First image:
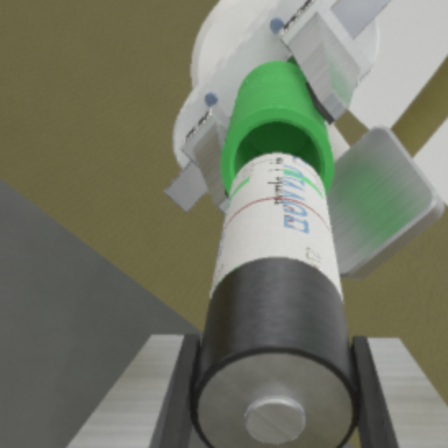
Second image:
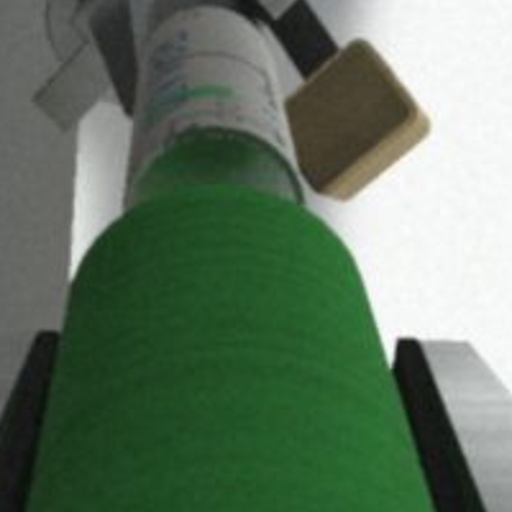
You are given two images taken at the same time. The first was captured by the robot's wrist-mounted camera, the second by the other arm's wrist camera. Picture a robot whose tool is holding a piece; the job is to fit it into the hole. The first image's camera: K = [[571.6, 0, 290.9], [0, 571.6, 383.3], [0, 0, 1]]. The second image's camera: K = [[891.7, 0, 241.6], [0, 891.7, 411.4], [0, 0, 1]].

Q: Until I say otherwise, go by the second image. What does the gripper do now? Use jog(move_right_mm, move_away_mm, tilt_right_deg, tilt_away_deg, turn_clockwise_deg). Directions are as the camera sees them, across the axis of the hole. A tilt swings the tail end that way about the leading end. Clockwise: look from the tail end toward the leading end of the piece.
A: jog(-0.2, 0.0, 0, 0, 0)
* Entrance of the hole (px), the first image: [277, 169]
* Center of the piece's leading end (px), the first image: [277, 202]
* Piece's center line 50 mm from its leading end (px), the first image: [276, 327]
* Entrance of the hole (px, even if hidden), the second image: [218, 325]
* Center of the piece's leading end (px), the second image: [214, 216]
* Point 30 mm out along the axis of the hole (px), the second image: [211, 188]
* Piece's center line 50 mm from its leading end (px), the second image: [206, 72]
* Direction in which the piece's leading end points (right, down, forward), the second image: [0.05, 0.63, -0.78]
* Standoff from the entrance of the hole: 22.6 mm
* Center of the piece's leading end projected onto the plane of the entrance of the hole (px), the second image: [220, 325]
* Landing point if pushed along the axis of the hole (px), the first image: [277, 168]
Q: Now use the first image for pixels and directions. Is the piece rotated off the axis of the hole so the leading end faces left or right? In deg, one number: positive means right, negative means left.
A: 0
